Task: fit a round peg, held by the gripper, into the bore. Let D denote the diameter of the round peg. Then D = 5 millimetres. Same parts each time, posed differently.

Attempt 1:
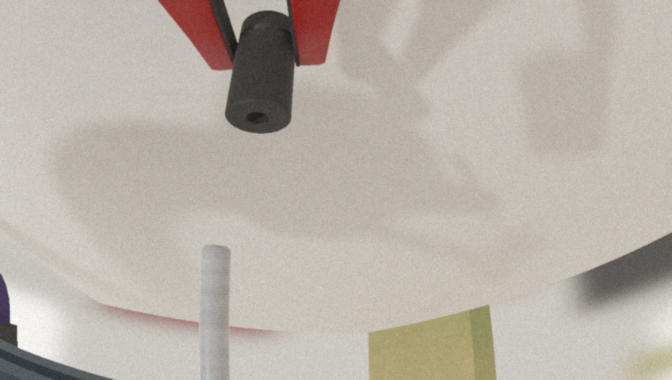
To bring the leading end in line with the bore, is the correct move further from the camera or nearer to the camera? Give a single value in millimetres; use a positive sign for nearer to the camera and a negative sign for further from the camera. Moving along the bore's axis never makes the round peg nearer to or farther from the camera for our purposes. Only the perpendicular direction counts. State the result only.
-9.0
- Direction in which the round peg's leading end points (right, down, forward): [-0.01, -0.95, 0.31]

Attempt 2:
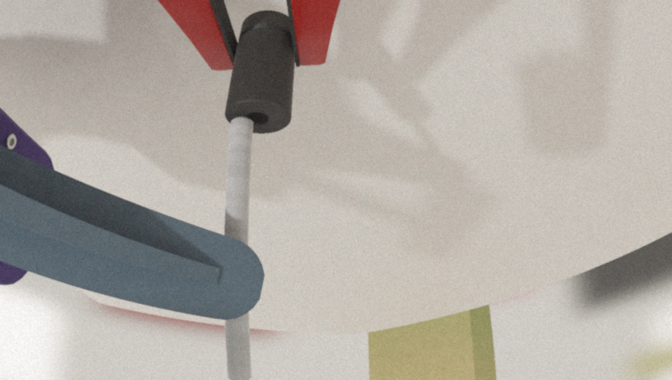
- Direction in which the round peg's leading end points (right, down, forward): [-0.02, -0.98, 0.21]

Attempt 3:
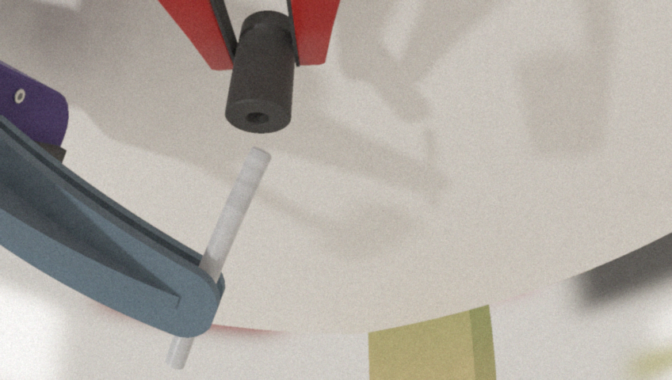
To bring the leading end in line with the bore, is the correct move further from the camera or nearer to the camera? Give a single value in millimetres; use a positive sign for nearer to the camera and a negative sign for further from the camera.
0.1
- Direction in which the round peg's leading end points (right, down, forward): [0.41, -0.91, 0.07]

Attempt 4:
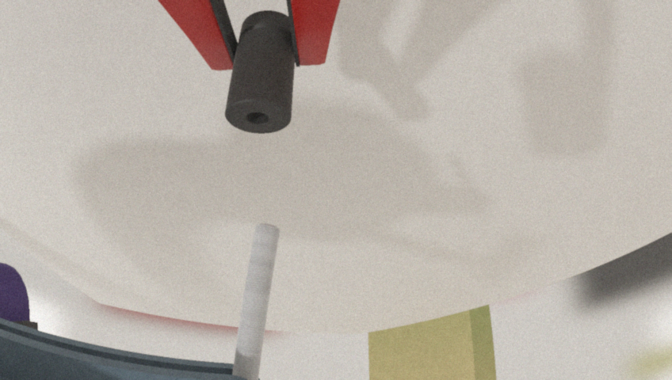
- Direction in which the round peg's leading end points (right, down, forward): [0.12, -0.93, 0.35]

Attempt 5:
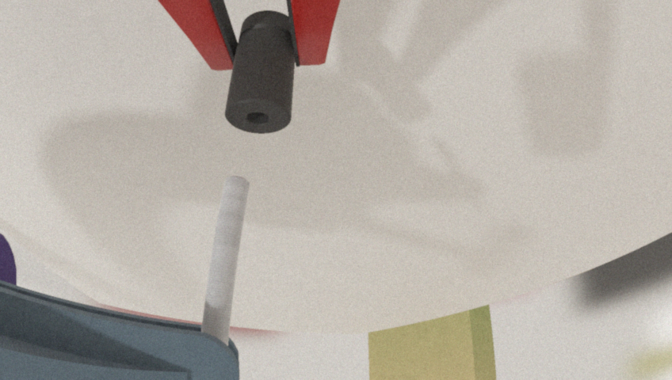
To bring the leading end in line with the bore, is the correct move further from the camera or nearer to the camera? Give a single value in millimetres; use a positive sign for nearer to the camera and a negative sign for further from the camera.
-3.2
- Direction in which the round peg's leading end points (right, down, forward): [0.07, -0.93, 0.36]

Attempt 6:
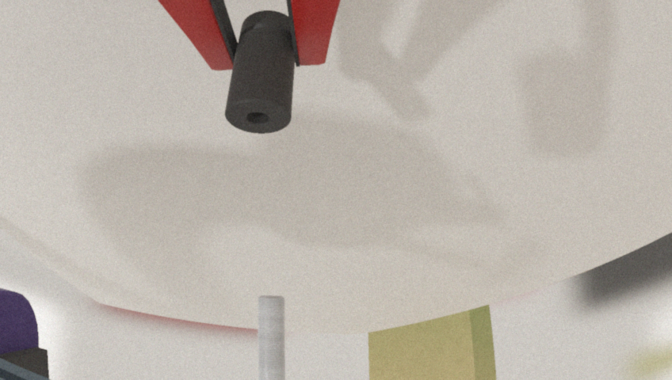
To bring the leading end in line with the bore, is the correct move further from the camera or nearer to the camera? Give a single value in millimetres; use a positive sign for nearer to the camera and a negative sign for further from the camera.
-2.2
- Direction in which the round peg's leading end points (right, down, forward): [-0.01, -0.95, 0.31]

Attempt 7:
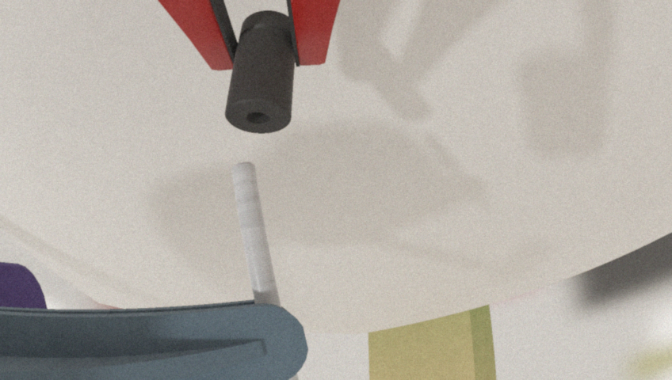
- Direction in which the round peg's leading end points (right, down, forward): [-0.21, -0.96, 0.18]

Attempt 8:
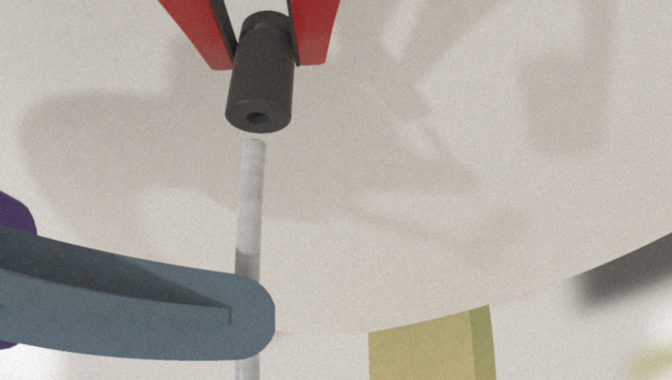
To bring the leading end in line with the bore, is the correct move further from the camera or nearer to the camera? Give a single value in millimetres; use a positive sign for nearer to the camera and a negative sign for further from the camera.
0.0
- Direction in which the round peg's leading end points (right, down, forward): [-0.01, -0.95, 0.31]
